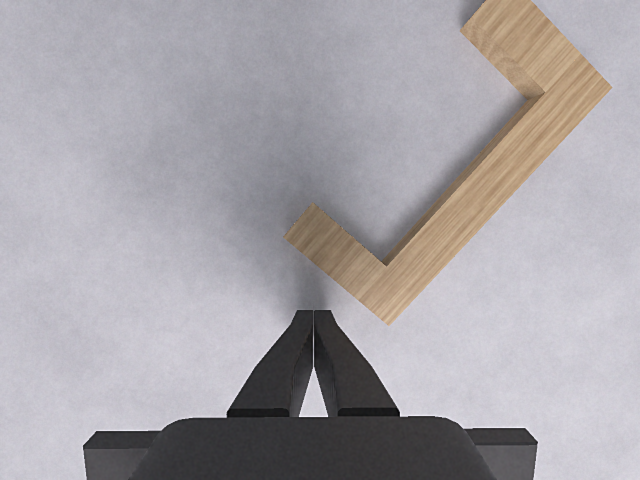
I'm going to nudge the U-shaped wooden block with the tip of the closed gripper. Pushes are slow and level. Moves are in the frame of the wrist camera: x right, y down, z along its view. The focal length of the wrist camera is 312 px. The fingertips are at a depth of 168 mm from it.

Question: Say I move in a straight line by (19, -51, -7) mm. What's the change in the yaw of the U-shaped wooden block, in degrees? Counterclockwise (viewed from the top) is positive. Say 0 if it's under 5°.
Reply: -10
